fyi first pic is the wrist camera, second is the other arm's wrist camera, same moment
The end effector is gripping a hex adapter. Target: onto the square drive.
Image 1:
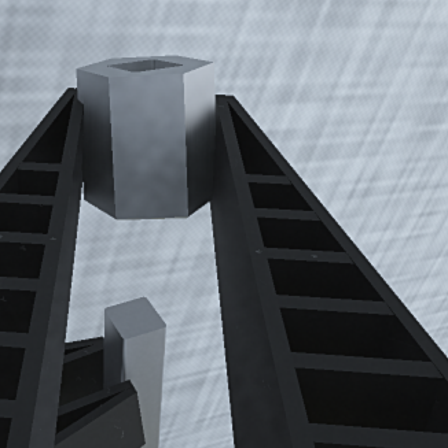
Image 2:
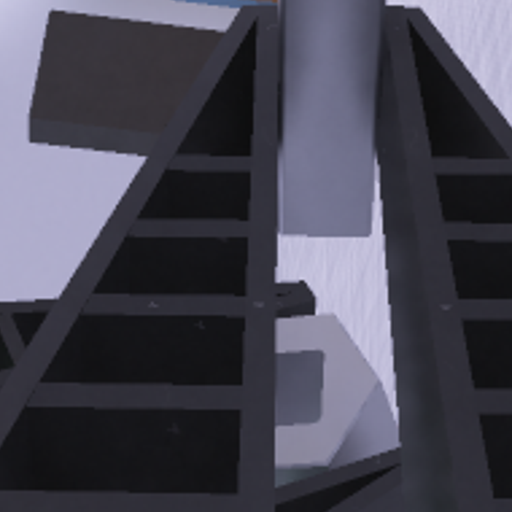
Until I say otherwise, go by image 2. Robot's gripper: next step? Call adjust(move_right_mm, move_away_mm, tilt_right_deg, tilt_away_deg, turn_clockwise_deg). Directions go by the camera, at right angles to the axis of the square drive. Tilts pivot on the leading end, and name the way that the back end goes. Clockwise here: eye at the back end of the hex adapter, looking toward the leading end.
adjust(4.2, 0.2, -15, -3, 4)
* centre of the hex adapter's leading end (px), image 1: (150, 199)
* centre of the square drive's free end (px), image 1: (135, 317)
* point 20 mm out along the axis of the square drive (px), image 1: (138, 234)
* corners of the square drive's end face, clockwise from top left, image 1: (103, 308), (145, 296), (167, 326), (123, 340)
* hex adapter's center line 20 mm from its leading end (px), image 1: (145, 88)
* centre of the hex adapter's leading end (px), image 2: (281, 388)
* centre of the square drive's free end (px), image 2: (323, 202)
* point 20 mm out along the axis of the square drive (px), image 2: (319, 329)
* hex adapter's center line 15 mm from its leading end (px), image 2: (311, 458)
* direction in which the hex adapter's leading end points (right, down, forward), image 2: [-0.26, -0.73, -0.62]
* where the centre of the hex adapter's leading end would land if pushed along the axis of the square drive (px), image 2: (283, 202)
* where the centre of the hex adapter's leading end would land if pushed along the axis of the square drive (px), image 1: (144, 331)

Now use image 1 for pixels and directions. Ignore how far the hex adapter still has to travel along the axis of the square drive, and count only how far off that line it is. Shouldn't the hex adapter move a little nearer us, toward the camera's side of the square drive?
No

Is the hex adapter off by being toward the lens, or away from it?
Toward the lens, 3.7 mm.
